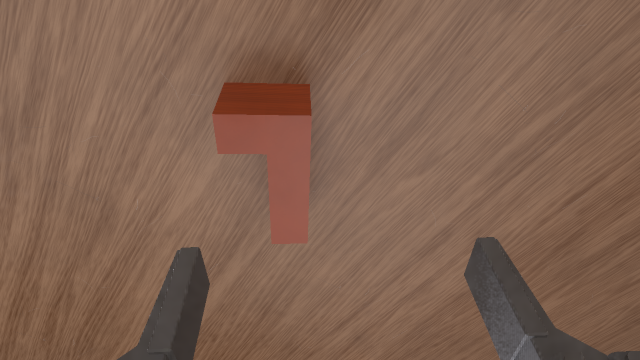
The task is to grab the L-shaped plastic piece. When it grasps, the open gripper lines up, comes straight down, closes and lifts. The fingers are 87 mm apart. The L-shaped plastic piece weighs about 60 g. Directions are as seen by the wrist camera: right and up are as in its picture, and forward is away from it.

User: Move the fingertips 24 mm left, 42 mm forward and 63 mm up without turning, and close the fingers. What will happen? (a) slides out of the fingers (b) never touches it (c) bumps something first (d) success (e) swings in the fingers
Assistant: d
